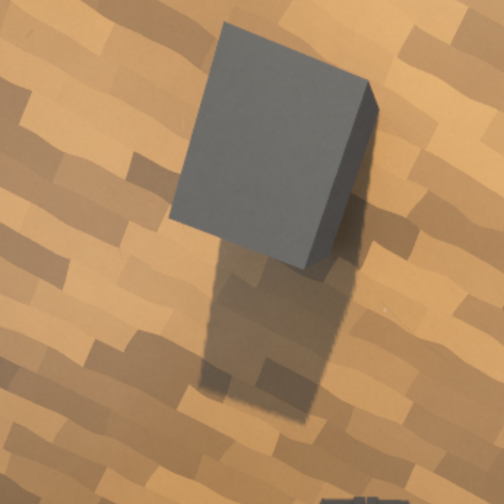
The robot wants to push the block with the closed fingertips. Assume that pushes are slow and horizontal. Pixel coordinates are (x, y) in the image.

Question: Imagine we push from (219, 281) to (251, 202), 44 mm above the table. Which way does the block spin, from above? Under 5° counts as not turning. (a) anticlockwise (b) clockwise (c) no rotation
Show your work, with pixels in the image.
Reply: In the image, it goes mostly up.
The center of mass is at (285, 158). Projected to the push's height, it's at (275, 154).
The push's line passes through the center of mass.
Pushing up, through the center of mass, slides it with almost no turn.
Answer: c
